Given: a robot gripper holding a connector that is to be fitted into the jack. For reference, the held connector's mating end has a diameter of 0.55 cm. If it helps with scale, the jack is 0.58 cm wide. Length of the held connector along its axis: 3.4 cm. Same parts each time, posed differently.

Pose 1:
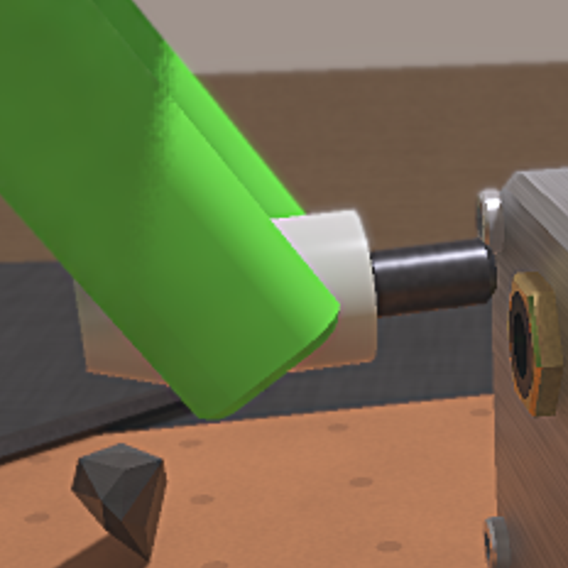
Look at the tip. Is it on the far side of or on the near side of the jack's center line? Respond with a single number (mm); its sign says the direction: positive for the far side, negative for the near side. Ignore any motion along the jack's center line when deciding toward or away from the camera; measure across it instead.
-4
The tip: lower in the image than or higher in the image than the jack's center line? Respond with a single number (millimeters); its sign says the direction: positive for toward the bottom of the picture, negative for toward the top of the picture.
-7
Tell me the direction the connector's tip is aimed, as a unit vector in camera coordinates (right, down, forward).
[0.97, -0.15, 0.17]

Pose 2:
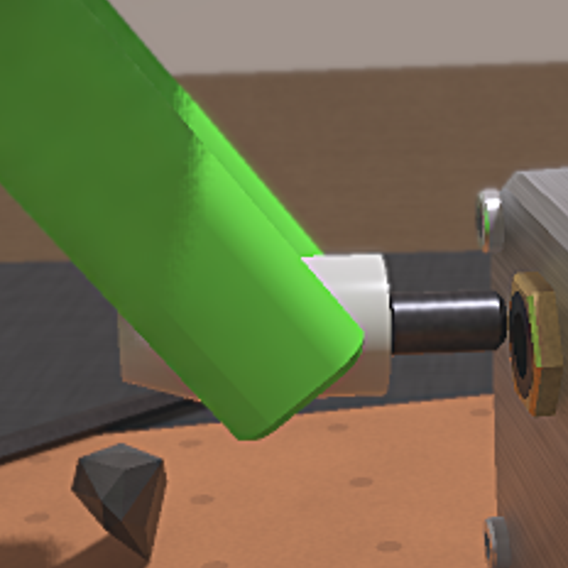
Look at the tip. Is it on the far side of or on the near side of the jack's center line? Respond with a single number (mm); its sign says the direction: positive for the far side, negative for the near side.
+6
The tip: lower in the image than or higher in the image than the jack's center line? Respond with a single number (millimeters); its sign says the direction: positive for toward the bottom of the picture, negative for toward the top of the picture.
-2
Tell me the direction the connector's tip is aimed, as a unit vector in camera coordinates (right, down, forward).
[0.99, -0.06, 0.13]

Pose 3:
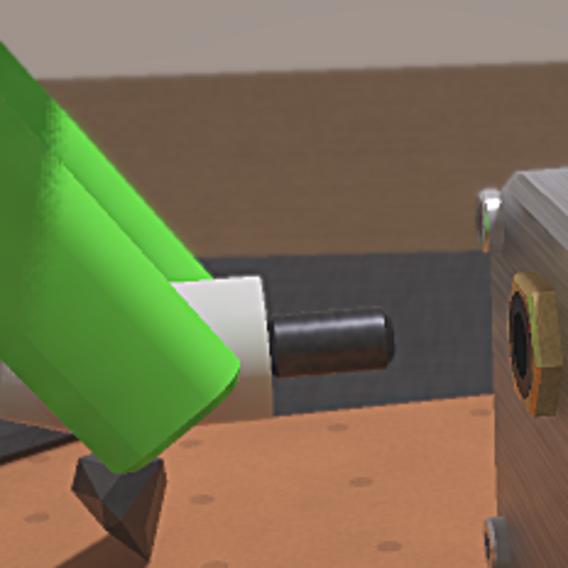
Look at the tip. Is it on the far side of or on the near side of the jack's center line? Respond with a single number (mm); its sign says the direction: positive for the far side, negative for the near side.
+3
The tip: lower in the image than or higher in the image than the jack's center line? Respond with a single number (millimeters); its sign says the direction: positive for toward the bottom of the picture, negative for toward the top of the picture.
-2
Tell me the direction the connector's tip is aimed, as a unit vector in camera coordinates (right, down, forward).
[0.99, -0.10, 0.12]
